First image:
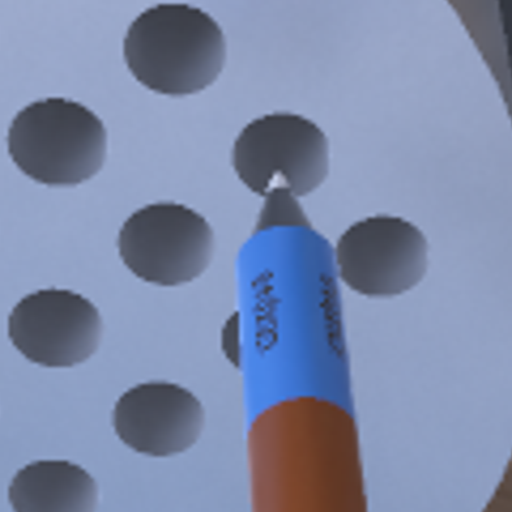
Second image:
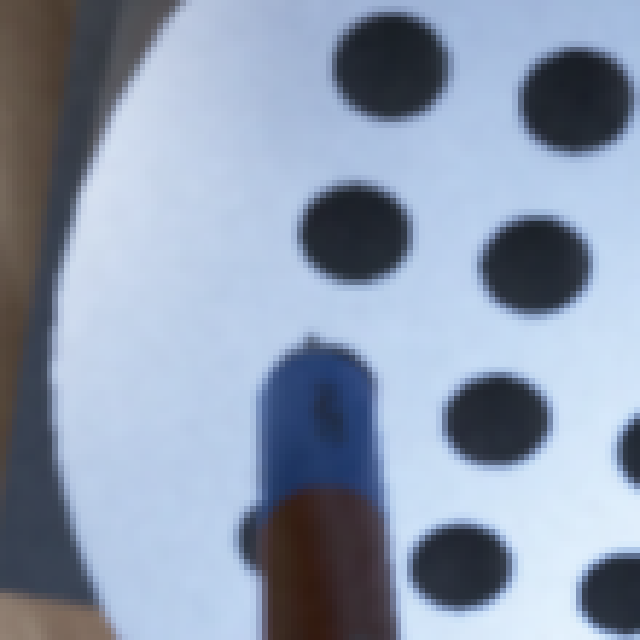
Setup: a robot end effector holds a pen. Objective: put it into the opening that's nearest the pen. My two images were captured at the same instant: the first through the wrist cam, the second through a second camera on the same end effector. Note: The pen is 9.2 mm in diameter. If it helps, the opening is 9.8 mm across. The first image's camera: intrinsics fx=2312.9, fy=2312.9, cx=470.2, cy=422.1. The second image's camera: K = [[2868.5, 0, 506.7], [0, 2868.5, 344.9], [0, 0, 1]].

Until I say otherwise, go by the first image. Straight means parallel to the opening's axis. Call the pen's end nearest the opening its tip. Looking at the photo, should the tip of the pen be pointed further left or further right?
It should be pointed further right.

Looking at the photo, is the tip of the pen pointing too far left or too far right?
It's pointing too far left.

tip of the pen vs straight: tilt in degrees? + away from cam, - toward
-6°

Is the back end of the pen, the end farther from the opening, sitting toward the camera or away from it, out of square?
Away from it

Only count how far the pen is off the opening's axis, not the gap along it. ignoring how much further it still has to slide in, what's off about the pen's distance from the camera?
it's too close

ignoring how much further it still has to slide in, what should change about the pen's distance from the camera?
make it farther

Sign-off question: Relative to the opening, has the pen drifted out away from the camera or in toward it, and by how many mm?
In toward the camera, 5 mm
